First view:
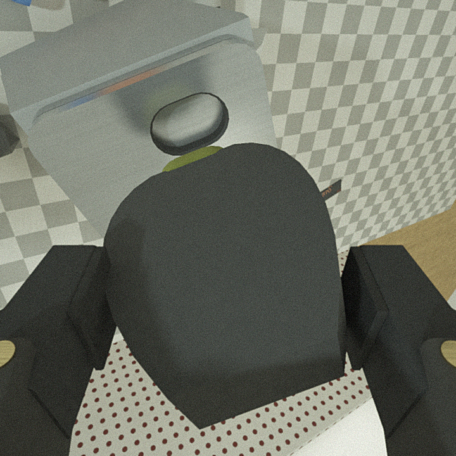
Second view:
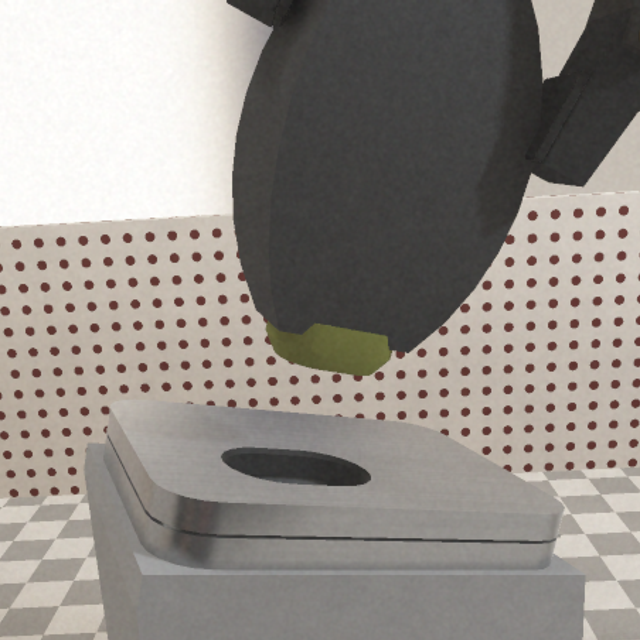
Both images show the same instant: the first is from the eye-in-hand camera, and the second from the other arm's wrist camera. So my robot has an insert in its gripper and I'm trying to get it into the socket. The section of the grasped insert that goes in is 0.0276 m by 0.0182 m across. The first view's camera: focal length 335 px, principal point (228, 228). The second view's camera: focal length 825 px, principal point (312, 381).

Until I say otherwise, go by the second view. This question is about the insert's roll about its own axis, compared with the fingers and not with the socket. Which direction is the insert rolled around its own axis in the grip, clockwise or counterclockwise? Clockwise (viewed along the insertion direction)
counterclockwise
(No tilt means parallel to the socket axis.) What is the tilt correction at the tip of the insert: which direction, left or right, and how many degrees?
Right, 4.9°
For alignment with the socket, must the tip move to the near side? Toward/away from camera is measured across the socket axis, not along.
yes
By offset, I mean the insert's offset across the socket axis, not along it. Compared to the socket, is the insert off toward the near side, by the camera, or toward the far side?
Toward the far side, 6.5 mm.
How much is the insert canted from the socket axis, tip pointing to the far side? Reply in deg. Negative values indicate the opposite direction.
+4.9
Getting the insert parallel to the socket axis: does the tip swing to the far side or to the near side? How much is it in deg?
near side, 4.9°
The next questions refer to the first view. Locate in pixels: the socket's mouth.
(190, 125)
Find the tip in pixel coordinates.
(197, 169)
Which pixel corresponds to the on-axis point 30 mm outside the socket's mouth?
(208, 166)
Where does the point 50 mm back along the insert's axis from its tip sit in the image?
(225, 265)
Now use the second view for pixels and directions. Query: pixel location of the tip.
(323, 361)
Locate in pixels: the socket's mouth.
(297, 465)
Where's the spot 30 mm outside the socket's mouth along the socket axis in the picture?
(323, 324)
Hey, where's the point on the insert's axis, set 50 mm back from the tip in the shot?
(391, 119)
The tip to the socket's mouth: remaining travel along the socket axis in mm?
21.6 mm
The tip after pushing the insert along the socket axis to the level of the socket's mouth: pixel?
(305, 458)
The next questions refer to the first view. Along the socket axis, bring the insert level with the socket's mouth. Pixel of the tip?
(185, 140)
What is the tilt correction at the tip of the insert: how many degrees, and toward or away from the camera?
6.5° toward the camera
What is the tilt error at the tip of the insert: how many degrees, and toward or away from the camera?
6.5° away from the camera
